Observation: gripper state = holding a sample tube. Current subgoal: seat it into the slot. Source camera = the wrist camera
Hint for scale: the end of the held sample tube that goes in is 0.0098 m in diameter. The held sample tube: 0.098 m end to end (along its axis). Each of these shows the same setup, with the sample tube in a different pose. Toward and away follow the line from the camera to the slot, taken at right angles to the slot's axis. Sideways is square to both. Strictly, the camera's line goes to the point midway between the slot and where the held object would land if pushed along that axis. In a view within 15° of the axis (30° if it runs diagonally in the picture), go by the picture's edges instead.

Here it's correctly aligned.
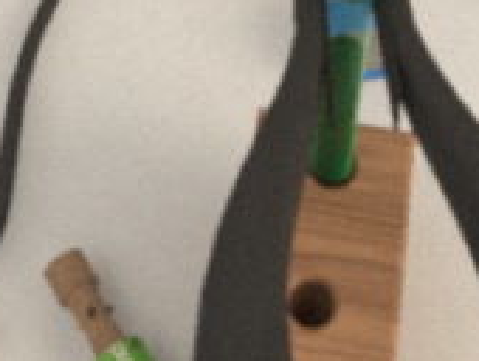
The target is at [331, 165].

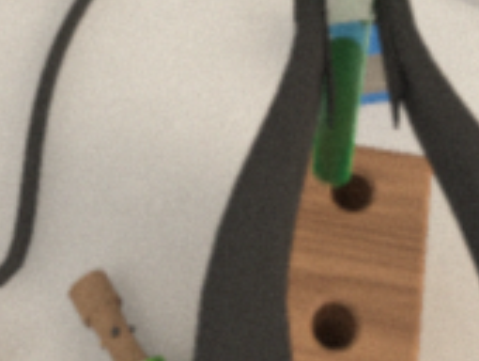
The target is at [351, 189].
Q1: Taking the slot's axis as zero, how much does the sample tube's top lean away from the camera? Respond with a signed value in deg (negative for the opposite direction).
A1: 1
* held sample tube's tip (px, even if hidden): [331, 171]

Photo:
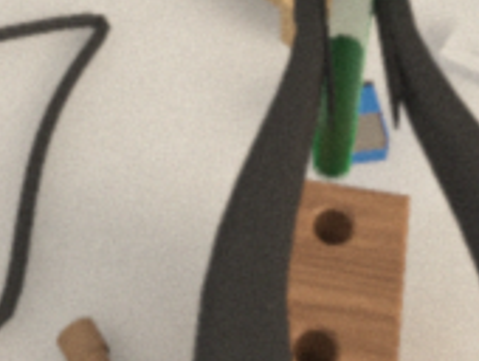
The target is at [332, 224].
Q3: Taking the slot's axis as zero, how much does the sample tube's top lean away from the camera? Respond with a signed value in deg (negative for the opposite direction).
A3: -8
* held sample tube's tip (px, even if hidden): [331, 165]

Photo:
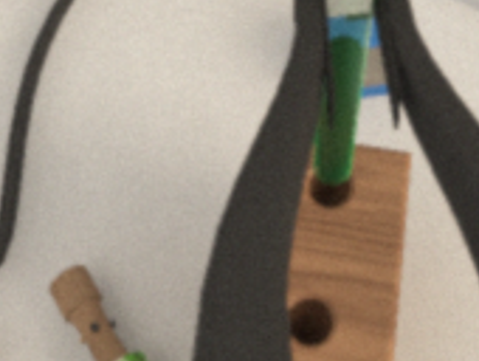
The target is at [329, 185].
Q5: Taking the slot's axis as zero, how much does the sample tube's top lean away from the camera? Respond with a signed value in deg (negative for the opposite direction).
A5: 0
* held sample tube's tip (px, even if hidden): [332, 167]

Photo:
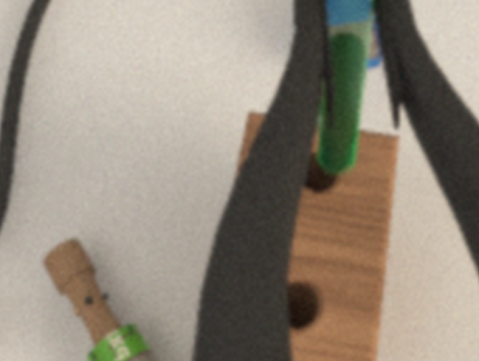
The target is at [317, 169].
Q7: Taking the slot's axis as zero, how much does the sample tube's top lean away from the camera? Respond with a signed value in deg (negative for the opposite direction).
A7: 2
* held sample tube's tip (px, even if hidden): [336, 158]

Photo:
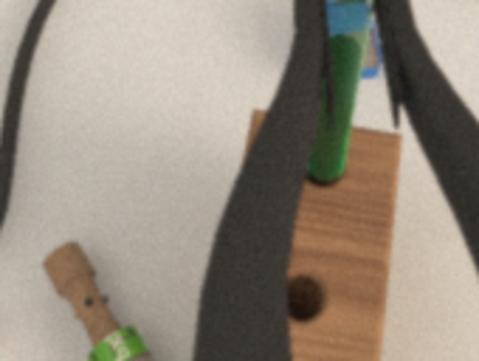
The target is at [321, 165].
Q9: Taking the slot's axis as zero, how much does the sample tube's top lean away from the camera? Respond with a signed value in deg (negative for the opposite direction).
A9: 1
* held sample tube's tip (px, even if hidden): [325, 163]

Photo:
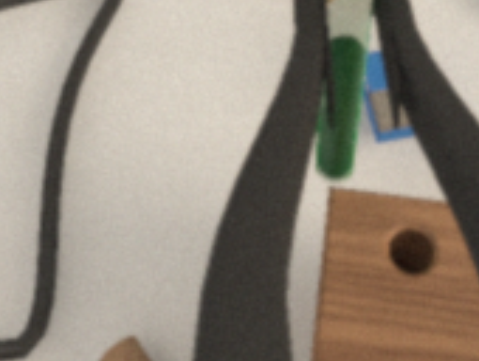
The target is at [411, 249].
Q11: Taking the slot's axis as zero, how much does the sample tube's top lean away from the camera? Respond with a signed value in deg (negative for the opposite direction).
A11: 0
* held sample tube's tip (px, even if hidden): [334, 166]

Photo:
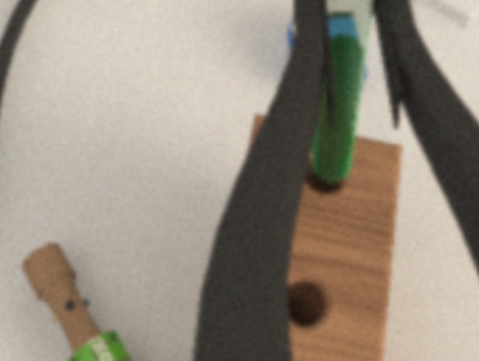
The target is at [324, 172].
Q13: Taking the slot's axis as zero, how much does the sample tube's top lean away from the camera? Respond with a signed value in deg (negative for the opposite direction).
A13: -3
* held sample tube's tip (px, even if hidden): [331, 165]
